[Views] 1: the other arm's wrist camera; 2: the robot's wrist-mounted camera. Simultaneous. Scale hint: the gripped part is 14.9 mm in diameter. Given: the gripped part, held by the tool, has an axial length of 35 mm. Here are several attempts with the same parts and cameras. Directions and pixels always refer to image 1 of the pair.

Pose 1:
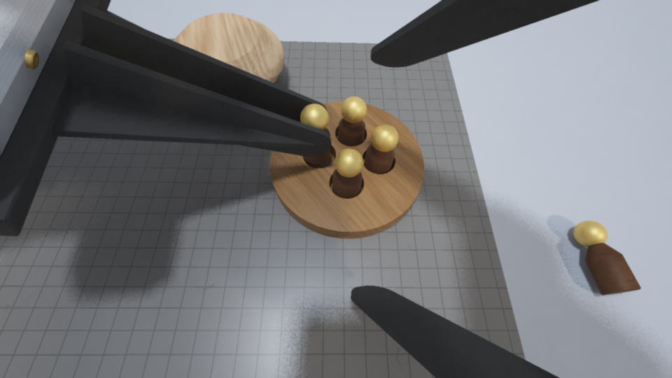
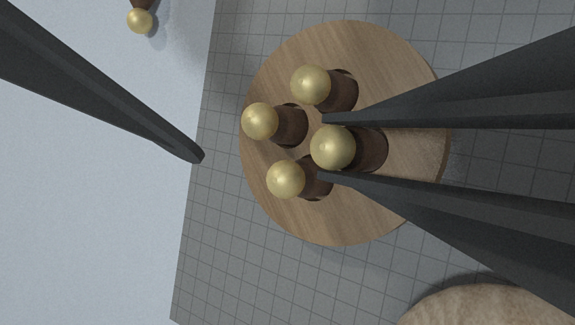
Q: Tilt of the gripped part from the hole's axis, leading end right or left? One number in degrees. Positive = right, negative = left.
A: 0

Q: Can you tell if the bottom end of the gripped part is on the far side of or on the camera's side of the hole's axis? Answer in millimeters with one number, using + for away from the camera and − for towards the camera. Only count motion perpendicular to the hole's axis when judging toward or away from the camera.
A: 0.5

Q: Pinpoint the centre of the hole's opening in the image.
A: (319, 154)

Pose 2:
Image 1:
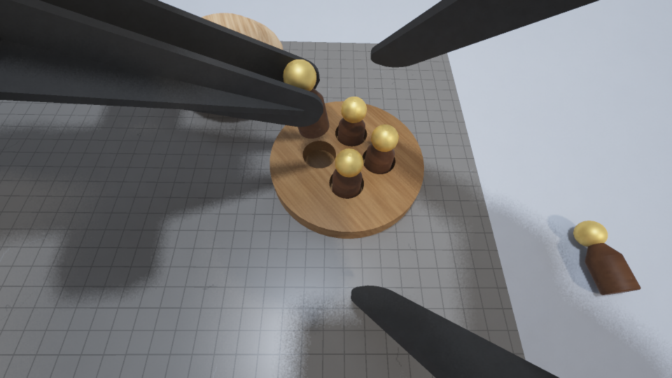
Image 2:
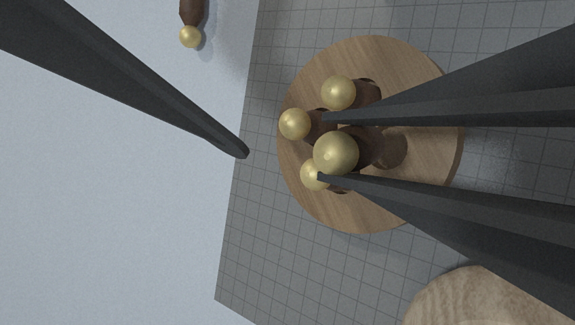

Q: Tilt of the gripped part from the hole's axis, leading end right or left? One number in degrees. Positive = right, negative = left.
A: 10

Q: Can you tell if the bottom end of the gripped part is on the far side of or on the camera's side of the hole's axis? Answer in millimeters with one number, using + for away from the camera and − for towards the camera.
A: -0.5

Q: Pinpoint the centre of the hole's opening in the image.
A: (319, 154)

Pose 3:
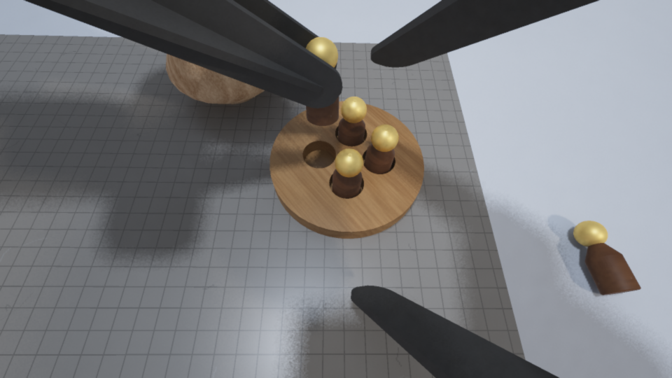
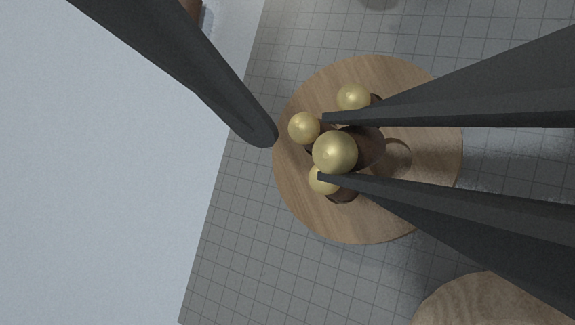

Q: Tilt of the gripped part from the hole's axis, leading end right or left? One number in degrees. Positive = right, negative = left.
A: 0

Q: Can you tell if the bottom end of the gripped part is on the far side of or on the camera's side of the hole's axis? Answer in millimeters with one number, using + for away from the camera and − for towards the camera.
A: 0.3

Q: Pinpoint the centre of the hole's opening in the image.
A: (319, 154)

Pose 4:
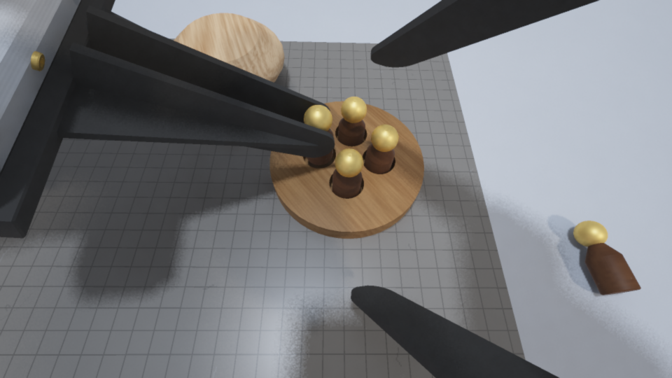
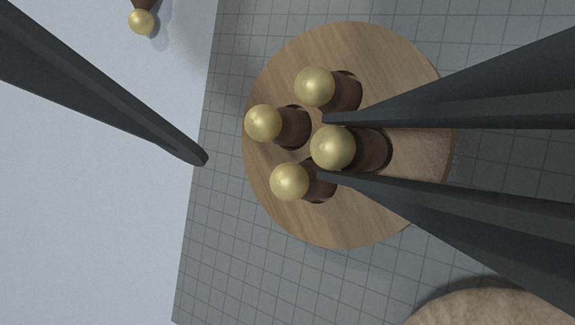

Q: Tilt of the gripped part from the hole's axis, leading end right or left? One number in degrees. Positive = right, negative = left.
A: 0

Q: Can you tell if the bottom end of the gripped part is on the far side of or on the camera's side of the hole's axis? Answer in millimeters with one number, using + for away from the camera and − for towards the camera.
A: 0.0

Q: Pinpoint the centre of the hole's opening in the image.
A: (319, 154)

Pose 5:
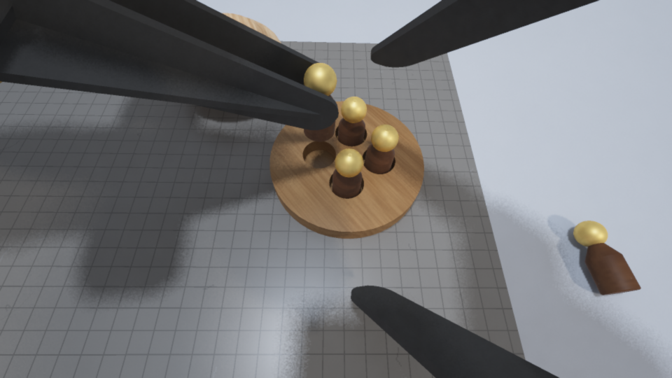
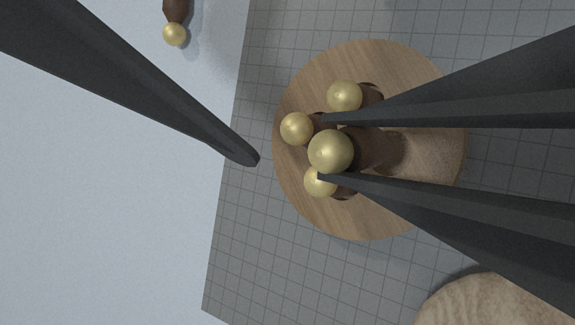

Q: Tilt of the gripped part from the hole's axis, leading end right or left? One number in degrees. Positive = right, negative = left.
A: -2

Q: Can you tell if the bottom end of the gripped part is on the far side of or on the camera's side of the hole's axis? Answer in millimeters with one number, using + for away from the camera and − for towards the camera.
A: -1.8

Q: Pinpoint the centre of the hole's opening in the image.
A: (319, 154)

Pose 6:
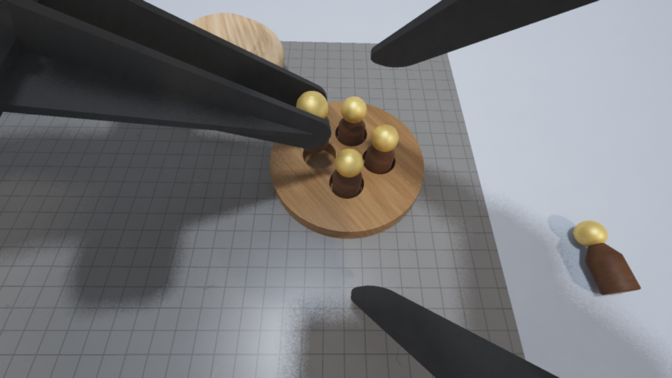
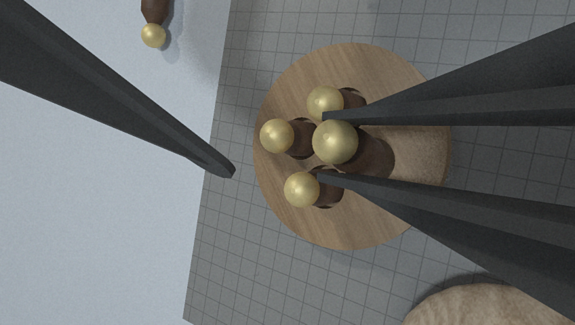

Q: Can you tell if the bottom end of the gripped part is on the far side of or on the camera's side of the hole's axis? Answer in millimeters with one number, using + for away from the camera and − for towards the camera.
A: -1.3

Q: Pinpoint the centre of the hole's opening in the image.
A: (319, 154)
